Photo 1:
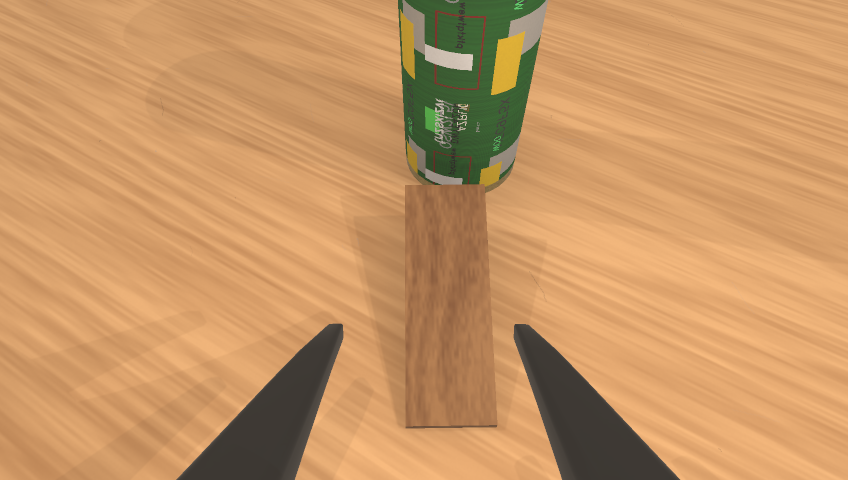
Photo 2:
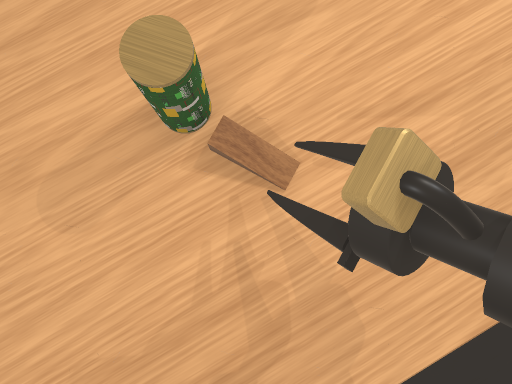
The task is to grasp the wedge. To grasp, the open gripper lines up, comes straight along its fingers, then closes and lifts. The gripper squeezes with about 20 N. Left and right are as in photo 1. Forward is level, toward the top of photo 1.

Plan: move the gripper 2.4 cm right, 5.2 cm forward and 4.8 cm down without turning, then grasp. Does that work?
No.

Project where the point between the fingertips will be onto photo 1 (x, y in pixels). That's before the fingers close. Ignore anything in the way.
[486, 258]

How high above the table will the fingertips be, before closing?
0.9 cm
